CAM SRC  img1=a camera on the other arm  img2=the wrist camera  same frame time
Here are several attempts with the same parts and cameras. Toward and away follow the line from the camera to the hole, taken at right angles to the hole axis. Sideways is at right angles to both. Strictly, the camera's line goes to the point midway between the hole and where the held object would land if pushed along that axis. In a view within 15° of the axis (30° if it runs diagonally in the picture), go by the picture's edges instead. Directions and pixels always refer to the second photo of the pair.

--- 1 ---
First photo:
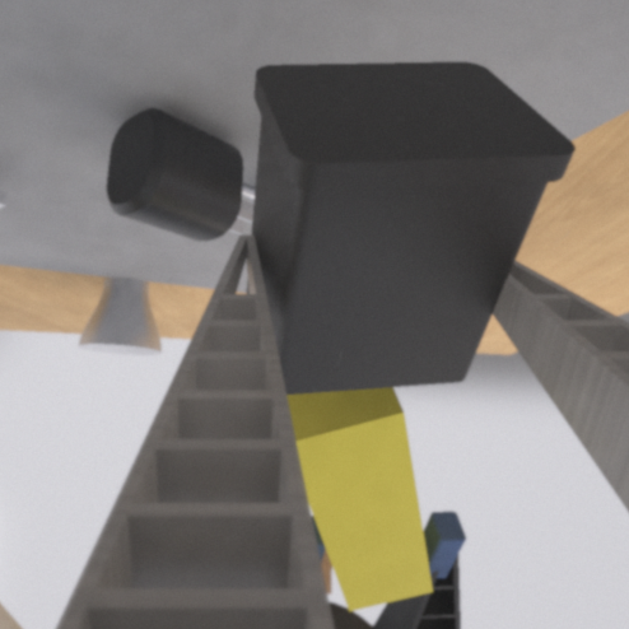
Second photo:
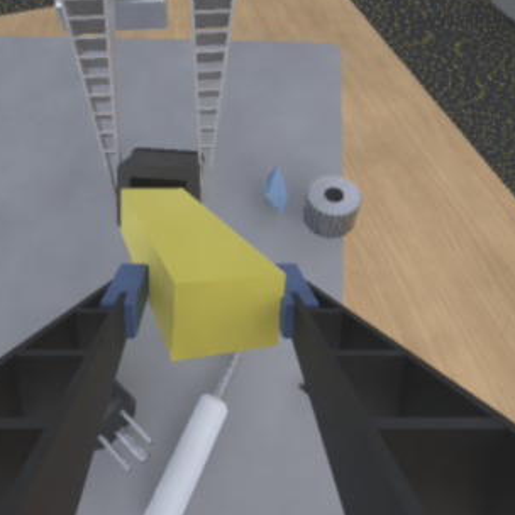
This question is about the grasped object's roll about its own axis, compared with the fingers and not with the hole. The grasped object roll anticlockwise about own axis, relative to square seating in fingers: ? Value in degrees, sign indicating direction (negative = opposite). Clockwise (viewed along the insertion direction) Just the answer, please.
-3
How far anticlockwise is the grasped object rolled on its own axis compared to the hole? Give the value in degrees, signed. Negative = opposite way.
0
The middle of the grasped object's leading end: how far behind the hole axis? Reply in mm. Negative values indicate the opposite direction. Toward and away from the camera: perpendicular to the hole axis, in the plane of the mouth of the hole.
0.0
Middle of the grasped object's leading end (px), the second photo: [152, 210]
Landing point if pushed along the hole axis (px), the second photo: [157, 198]

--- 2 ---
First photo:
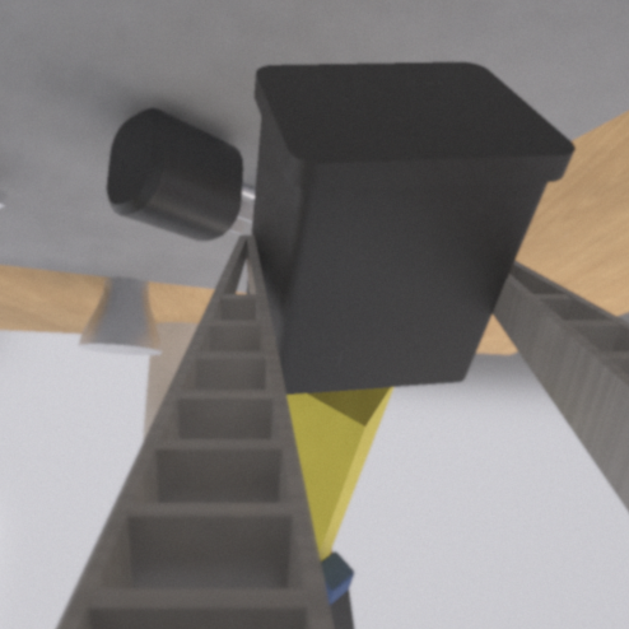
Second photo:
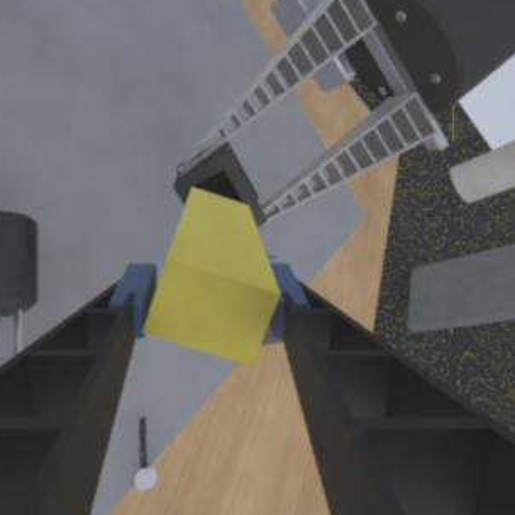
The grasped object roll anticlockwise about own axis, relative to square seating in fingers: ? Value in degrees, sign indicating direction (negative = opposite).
-18
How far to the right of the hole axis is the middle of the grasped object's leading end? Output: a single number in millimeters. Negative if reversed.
-3.3
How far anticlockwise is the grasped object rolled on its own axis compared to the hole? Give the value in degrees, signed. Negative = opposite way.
42
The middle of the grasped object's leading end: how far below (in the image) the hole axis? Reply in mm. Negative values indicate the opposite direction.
1.5
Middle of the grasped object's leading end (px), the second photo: [213, 215]
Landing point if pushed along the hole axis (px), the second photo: [213, 206]

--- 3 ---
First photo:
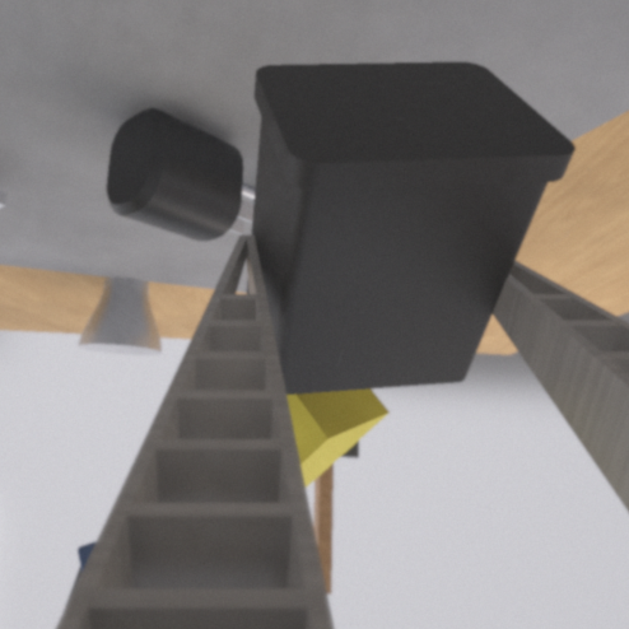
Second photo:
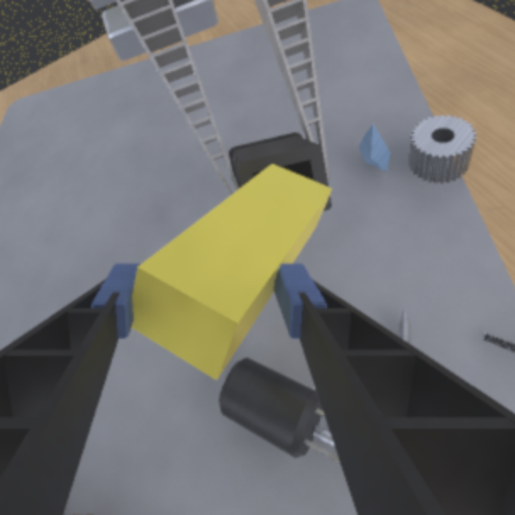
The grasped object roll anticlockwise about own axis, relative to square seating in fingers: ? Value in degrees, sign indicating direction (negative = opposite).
-15
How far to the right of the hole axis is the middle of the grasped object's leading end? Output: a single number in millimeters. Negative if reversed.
0.1
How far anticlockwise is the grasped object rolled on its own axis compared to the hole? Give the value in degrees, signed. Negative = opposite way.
-30
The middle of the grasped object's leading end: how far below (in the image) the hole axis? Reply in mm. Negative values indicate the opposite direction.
0.0
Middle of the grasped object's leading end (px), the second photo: [293, 195]
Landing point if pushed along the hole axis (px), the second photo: [285, 186]
